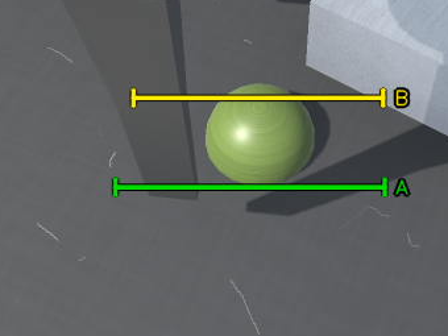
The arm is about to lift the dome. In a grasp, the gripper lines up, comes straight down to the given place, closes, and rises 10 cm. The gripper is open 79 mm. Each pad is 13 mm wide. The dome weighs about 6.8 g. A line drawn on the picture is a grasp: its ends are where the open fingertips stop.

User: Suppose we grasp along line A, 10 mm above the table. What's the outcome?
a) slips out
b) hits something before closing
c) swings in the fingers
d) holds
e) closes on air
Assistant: e
